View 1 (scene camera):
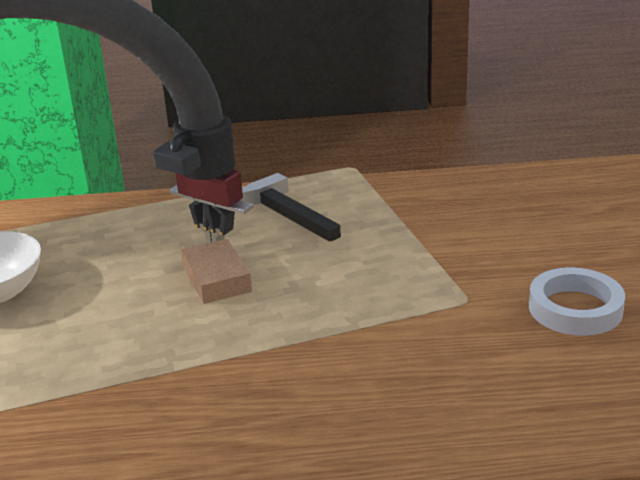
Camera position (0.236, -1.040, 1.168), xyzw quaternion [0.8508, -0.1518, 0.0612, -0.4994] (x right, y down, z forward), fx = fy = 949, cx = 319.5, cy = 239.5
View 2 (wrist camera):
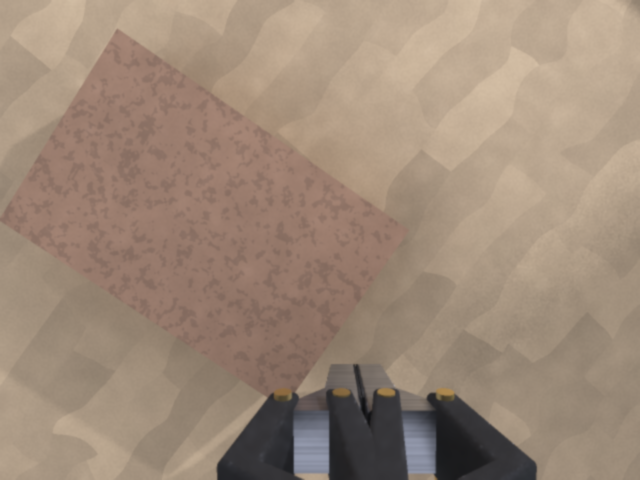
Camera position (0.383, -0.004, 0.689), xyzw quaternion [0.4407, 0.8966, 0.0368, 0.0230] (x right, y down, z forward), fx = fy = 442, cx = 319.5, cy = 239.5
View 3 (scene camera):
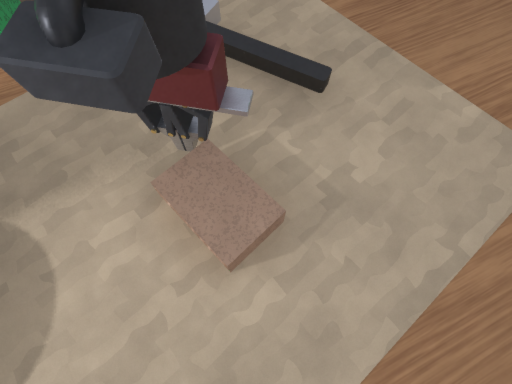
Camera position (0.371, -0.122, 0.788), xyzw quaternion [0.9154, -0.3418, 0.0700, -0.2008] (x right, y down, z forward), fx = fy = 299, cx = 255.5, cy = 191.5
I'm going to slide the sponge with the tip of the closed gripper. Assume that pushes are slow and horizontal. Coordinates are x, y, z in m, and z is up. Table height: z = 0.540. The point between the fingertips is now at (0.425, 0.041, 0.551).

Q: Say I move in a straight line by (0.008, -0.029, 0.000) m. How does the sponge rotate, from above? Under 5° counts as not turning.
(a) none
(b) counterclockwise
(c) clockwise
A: c

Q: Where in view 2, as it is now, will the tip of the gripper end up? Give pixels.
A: (267, 354)

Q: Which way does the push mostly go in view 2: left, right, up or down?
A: left
